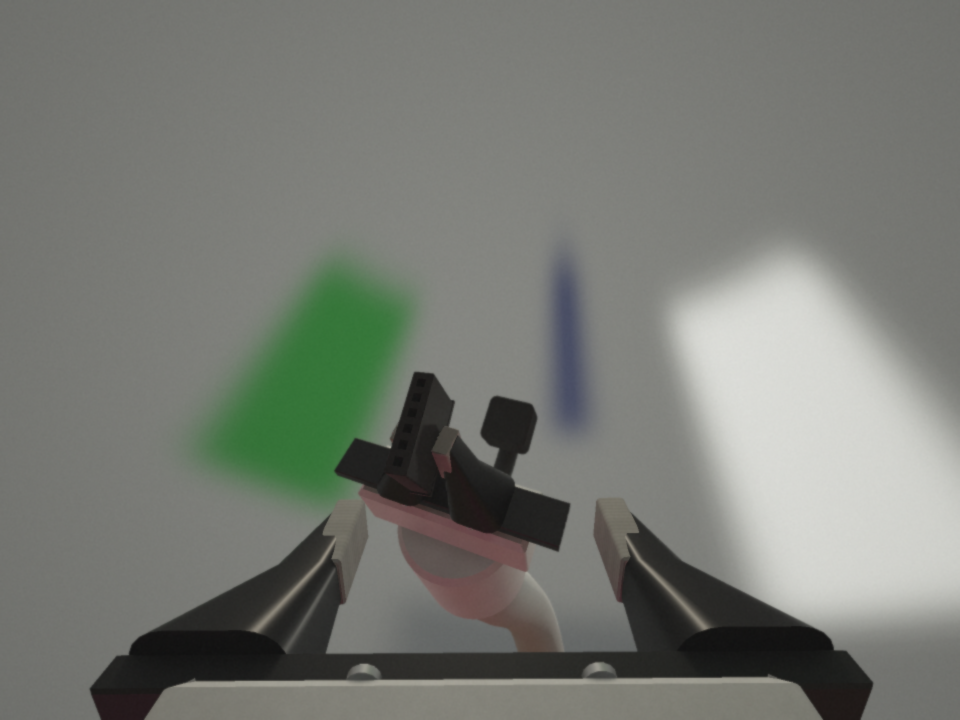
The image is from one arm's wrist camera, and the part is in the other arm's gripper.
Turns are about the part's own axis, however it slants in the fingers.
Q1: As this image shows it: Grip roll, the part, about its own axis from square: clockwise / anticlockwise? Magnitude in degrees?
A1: anticlockwise, 7.4°

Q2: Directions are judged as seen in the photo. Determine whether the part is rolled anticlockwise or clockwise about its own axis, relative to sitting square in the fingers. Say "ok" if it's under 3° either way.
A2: anticlockwise

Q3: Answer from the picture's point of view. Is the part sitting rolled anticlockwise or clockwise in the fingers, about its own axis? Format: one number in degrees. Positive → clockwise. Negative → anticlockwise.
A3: -7.4

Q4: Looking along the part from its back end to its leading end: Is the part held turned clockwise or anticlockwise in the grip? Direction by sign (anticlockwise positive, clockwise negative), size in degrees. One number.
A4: -7.4
